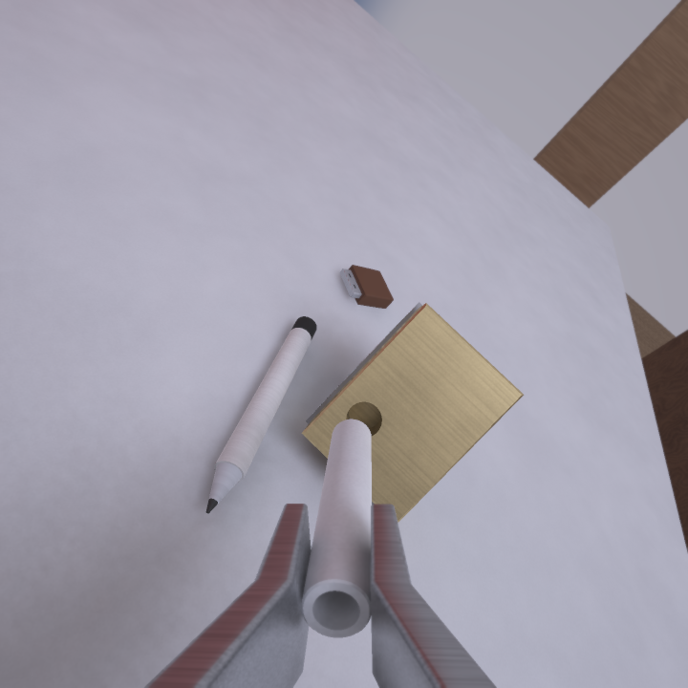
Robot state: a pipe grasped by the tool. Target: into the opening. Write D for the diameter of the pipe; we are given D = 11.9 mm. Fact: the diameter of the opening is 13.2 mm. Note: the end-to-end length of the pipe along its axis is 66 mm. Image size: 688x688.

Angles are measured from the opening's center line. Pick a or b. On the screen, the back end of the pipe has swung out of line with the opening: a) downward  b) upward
a
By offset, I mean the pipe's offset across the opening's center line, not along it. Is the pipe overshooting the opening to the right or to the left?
left
